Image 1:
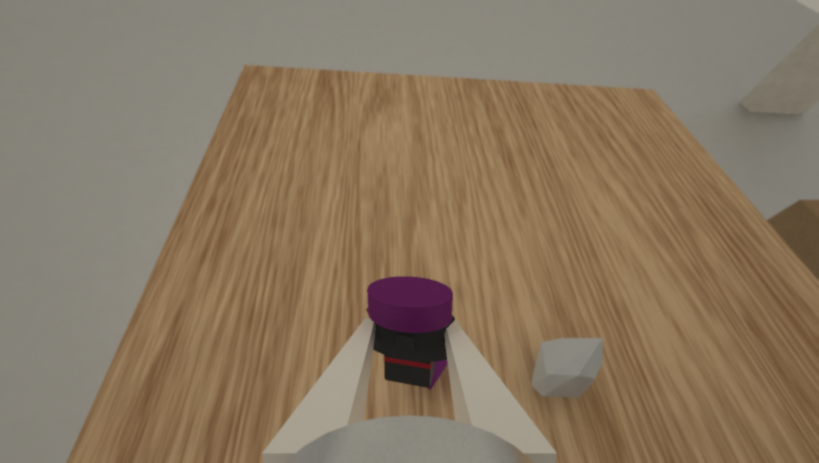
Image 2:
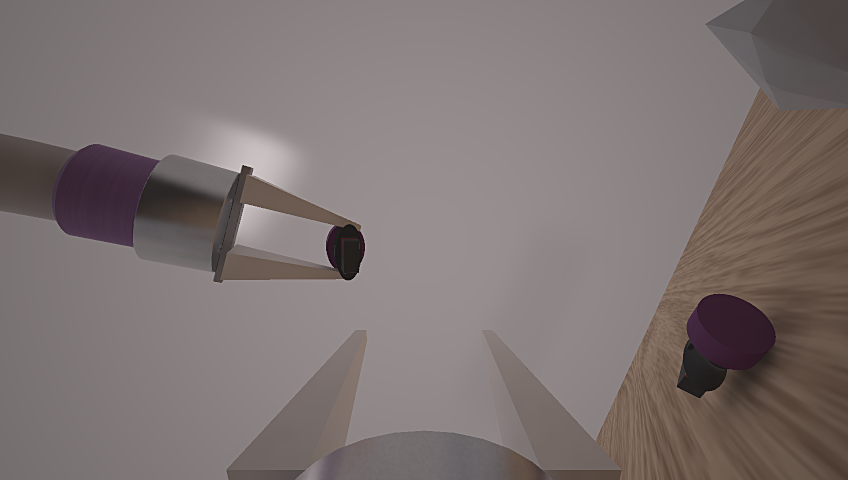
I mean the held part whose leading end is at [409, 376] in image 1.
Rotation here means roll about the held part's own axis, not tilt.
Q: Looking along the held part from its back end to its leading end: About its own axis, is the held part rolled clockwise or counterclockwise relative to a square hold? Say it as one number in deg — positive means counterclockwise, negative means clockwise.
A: -14
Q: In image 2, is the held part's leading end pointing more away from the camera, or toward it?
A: toward
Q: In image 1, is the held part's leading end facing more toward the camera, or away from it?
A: away
